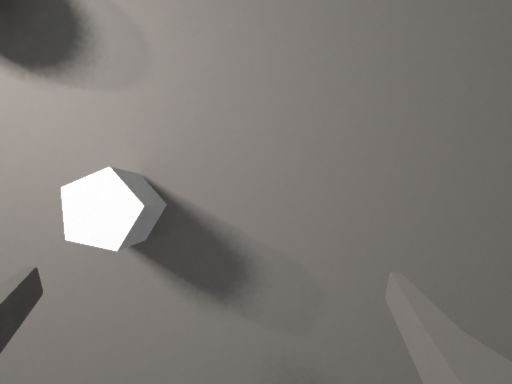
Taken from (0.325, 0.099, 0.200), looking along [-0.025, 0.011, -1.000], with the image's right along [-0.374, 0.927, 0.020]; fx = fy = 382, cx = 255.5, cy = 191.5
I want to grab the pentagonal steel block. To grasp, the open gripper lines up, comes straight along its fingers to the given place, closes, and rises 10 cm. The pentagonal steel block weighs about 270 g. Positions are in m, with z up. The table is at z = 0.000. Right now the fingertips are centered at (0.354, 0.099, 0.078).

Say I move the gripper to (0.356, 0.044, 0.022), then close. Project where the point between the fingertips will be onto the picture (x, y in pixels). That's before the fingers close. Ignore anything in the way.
(113, 216)

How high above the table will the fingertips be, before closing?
0.022 m

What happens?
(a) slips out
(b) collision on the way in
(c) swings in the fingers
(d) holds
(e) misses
d
